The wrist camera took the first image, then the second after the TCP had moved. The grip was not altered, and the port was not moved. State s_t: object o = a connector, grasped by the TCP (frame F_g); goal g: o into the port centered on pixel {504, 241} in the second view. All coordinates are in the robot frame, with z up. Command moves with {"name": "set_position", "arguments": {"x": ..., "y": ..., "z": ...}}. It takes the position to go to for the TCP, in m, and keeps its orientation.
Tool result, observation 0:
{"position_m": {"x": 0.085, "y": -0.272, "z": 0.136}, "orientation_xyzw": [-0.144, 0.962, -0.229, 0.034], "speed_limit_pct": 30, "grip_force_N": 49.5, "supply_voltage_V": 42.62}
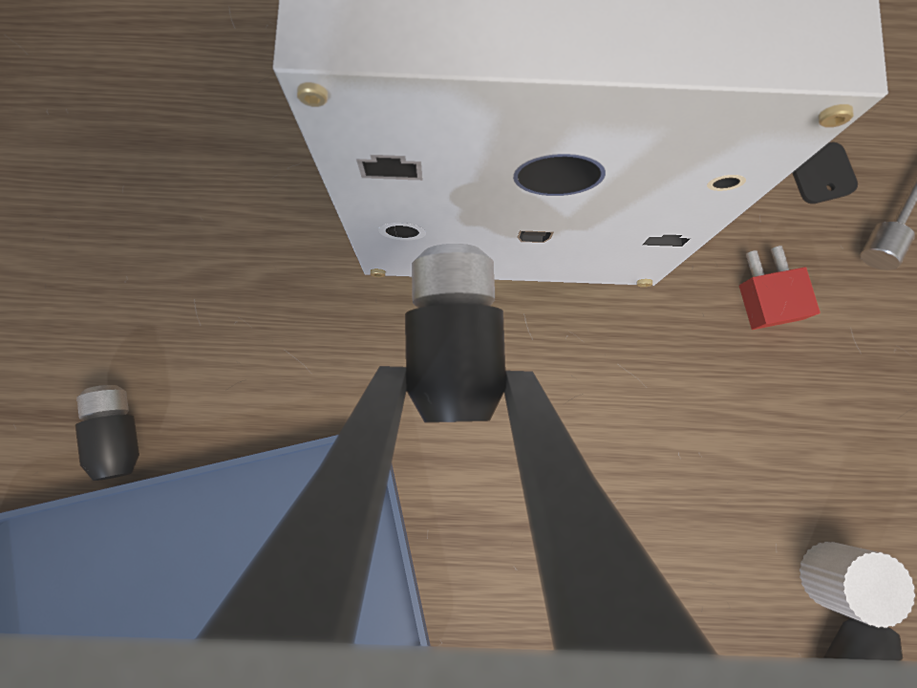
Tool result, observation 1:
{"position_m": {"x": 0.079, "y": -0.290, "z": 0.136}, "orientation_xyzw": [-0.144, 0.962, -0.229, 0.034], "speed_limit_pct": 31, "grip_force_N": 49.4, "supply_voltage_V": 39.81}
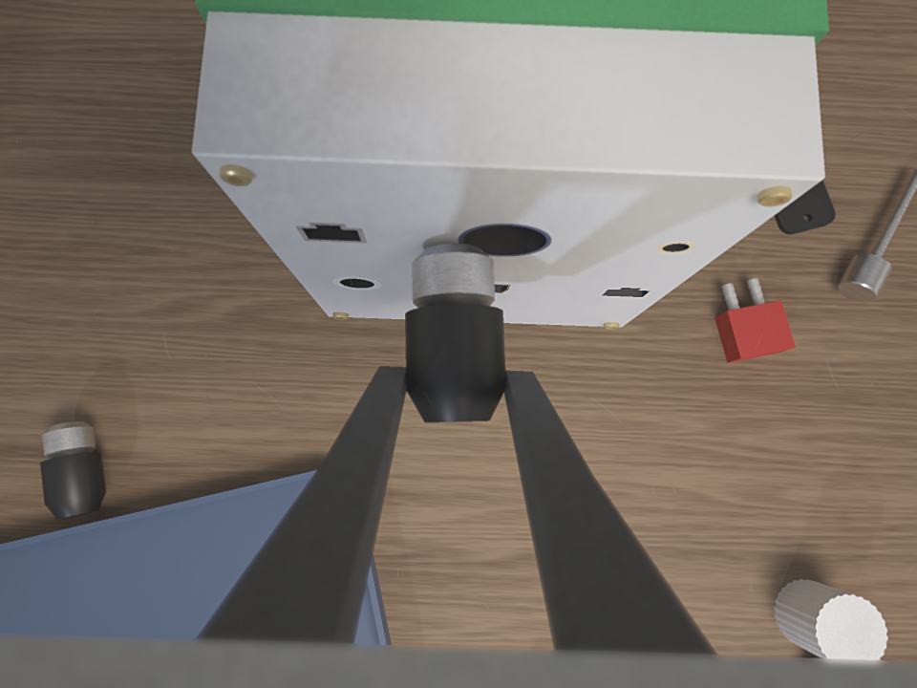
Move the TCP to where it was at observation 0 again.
{"name": "set_position", "arguments": {"x": 0.085, "y": -0.272, "z": 0.136}}
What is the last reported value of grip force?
49.4 N
